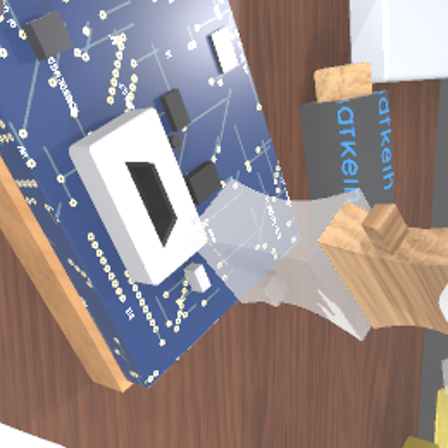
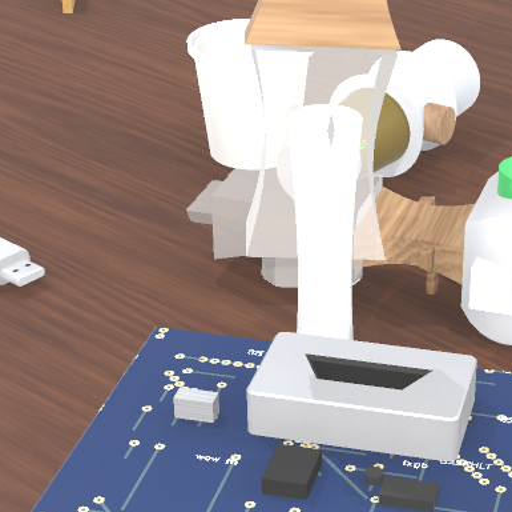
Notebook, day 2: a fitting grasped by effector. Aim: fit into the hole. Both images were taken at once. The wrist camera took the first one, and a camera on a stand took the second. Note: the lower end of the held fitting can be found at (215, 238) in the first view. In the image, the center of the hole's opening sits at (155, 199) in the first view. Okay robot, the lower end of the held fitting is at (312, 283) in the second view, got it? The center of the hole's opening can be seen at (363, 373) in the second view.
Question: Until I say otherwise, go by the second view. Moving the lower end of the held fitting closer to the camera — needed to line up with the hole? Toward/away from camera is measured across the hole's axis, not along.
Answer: yes
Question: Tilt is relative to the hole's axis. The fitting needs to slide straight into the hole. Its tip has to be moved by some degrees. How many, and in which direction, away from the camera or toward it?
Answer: 8 degrees, away from the camera.
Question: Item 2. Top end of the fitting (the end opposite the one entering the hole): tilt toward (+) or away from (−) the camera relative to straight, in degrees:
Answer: -8°
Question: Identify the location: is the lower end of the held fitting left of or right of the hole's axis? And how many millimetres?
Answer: 9.0 mm left
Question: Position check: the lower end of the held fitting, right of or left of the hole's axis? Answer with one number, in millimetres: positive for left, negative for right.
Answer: 9.0
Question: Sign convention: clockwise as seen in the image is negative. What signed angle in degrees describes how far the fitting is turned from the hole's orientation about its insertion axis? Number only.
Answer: 17
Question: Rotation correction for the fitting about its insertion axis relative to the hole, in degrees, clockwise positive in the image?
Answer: +17
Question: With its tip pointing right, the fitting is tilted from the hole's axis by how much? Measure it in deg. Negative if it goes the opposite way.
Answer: -2
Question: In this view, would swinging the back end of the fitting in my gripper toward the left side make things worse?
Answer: No
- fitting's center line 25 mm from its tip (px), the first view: (292, 254)
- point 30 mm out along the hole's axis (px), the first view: (249, 201)
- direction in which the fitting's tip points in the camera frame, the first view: [-0.63, -0.22, 0.74]
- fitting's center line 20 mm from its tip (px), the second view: (316, 171)
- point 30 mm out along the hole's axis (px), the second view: (366, 219)
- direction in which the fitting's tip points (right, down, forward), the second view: [-0.06, 0.92, 0.39]
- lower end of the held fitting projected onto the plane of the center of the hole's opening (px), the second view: (312, 363)
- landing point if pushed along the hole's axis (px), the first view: (168, 234)
